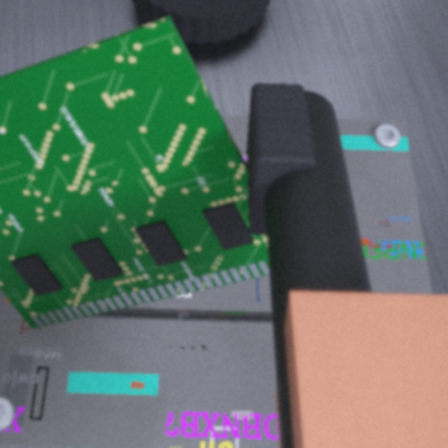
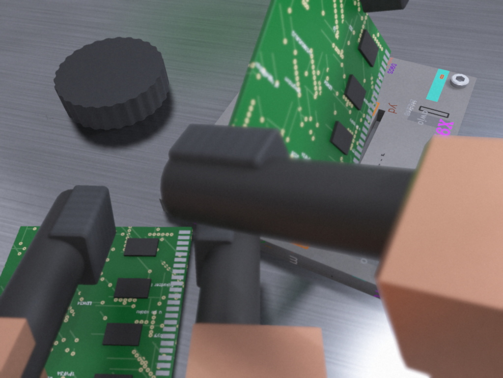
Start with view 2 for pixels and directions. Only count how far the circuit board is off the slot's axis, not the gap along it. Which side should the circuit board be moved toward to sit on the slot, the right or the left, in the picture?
left

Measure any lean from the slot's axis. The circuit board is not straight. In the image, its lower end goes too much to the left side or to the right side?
right

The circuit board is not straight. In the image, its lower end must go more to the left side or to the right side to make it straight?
left

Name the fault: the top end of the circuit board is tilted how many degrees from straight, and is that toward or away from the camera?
22.5 degrees toward the camera

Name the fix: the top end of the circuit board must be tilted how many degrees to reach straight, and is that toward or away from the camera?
22.5 degrees away from the camera

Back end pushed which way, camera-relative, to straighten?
Away from the camera.
